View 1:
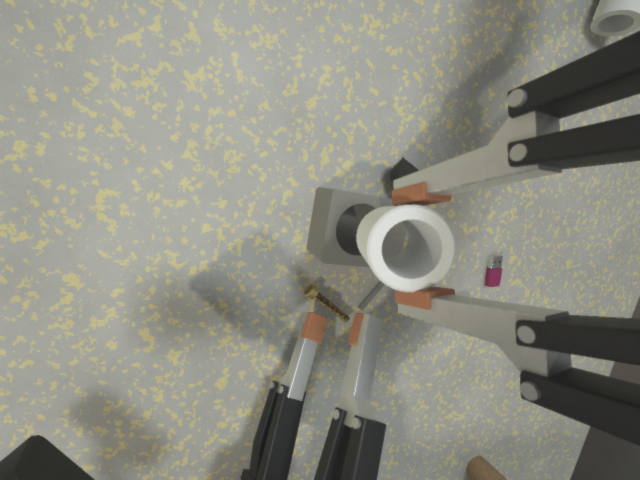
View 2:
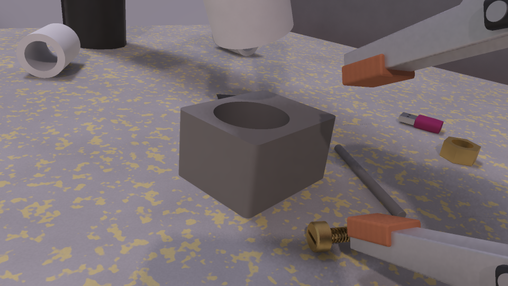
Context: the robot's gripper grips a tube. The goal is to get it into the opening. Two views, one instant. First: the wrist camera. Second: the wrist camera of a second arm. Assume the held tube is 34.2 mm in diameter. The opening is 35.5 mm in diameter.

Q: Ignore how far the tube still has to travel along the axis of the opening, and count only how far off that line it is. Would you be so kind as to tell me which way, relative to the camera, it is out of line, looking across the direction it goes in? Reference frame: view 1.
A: Toward the camera
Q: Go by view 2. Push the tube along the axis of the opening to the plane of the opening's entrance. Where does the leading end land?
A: (244, 113)
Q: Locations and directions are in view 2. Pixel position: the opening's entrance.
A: (251, 114)
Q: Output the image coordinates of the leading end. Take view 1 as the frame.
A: (387, 237)
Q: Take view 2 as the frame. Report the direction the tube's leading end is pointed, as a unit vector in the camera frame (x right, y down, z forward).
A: [0.19, 0.77, 0.60]
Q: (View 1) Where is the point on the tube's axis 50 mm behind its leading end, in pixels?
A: (409, 248)
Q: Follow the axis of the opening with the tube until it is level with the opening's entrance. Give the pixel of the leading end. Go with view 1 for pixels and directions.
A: (358, 226)
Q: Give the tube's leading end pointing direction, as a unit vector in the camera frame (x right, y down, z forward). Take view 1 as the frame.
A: [0.04, -0.09, 0.99]
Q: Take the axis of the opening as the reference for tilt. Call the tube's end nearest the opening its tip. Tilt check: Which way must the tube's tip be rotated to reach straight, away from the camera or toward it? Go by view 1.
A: The tip must be rotated 22° toward the camera.
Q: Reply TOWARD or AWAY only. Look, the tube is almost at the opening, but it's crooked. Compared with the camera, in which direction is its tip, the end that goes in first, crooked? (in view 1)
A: AWAY
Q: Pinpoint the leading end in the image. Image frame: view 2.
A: (253, 30)
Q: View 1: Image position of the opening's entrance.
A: (360, 230)
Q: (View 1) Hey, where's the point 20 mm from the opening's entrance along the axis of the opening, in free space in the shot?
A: (374, 235)
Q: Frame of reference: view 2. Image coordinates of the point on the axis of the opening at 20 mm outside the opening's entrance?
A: (256, 71)
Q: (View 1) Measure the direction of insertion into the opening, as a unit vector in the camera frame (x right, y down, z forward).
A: [-0.32, -0.20, 0.93]
